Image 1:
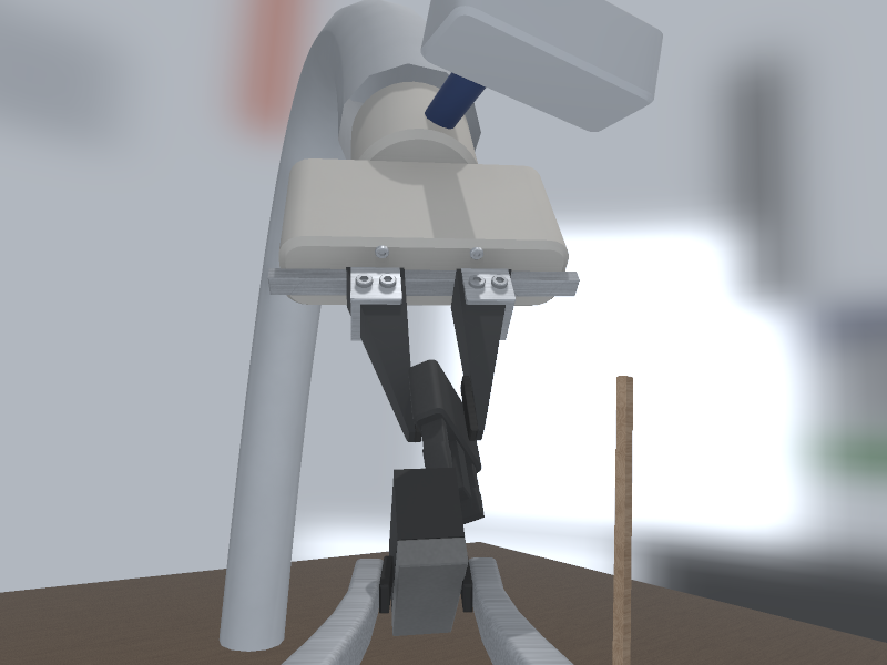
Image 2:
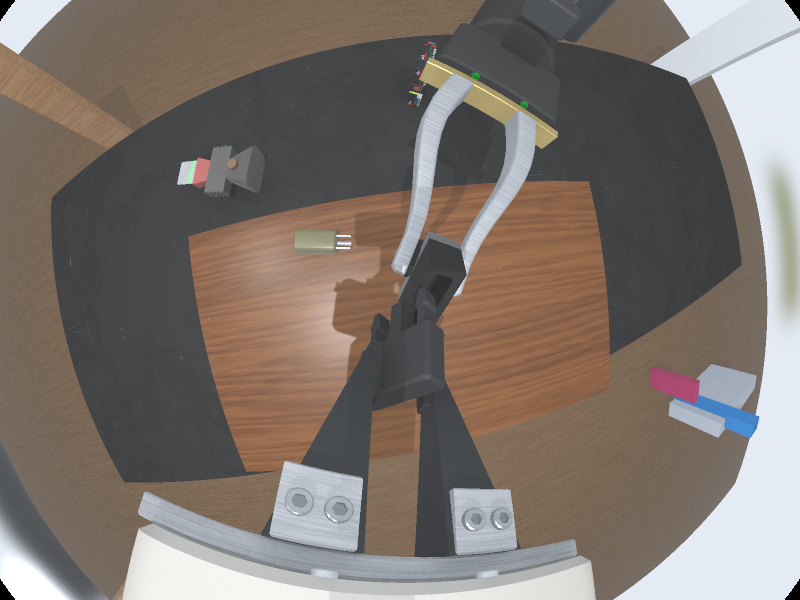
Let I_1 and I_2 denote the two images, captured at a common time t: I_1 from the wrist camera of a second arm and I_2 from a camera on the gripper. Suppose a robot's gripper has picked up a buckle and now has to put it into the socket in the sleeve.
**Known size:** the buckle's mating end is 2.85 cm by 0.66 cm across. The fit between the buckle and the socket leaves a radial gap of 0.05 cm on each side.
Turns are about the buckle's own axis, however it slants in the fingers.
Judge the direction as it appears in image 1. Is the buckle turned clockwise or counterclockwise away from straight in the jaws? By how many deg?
28° counterclockwise
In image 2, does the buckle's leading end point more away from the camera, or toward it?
Away
